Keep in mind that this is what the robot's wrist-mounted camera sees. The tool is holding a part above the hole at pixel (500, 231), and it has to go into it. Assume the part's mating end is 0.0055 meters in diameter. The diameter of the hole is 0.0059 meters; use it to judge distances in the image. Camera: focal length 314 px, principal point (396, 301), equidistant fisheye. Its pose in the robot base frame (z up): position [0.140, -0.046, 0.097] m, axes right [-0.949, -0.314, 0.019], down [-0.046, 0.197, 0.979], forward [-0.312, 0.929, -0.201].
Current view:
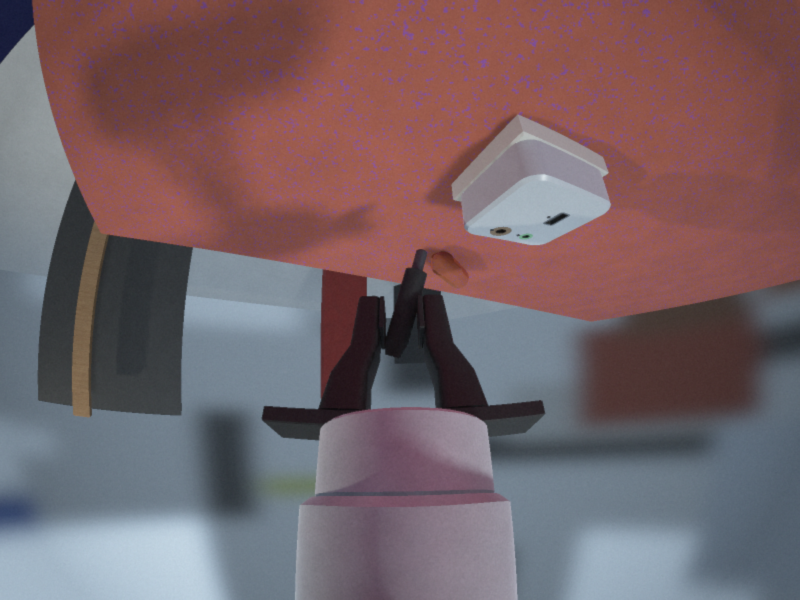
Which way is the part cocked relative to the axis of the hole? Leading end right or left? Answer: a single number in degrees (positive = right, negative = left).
17

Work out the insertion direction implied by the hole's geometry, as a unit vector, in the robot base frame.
[0.00, 0.00, -1.00]

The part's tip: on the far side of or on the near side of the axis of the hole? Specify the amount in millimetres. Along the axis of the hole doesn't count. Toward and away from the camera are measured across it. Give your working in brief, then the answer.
Leading end at (422, 250), hole at (500, 231)
Gap along the axis ≈ 13.0 mm
Pushed straight in, it lands at (421, 225)
Its miss has a component of 12.3 px to the near side
Scale that way ≈ 0.82 px/mm
Offset = 12.3 / 0.82 = 15.0 mm
=> 15.0 mm to the near side

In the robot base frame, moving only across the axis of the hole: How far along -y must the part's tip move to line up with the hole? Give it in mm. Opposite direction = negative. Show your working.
Move right ≈ 39.9 mm, along [-0.85, -0.53, 0.00]
Move to the far side ≈ 15.0 mm, along [-0.53, 0.85, 0.00]
y: 39.9 × -0.53 + 15.0 × 0.85 = -8.4 mm
=> 8.4

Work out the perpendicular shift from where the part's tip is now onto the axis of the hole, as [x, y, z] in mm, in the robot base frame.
[-41.8, -8.4, 0.0]
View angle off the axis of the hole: 67 degrees
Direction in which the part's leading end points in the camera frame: [0.27, -0.94, 0.18]
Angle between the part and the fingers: 33 degrees
